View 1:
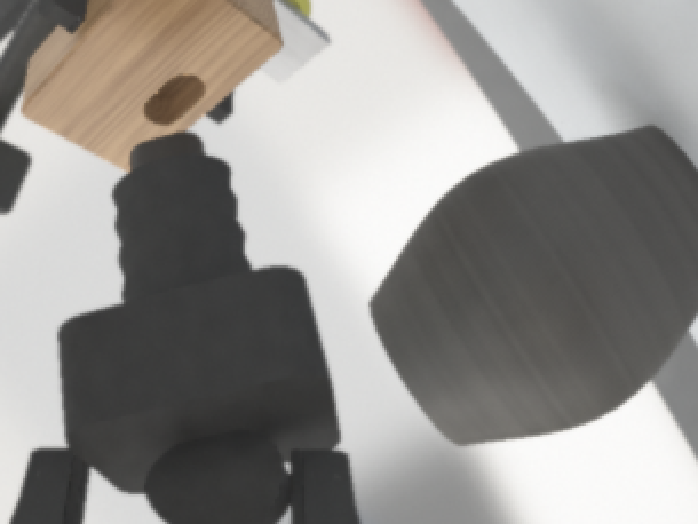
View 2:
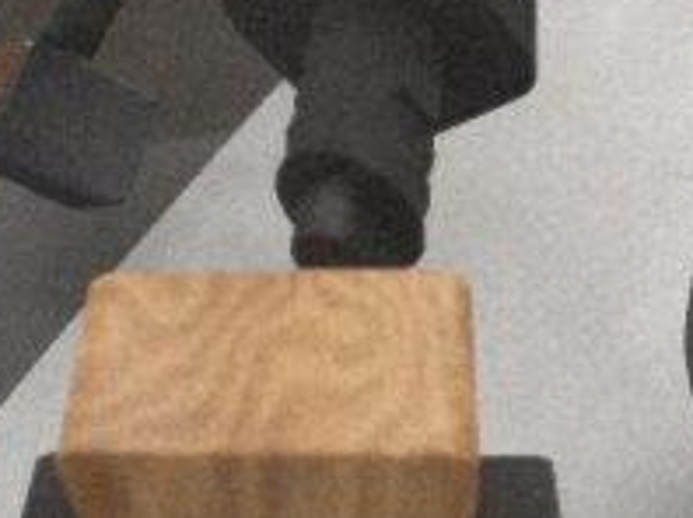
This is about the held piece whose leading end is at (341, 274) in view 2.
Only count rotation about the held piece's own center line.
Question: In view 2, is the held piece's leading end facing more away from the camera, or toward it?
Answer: Toward
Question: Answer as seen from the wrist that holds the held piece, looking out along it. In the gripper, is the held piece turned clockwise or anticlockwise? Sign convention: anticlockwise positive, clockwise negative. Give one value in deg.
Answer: 9.2
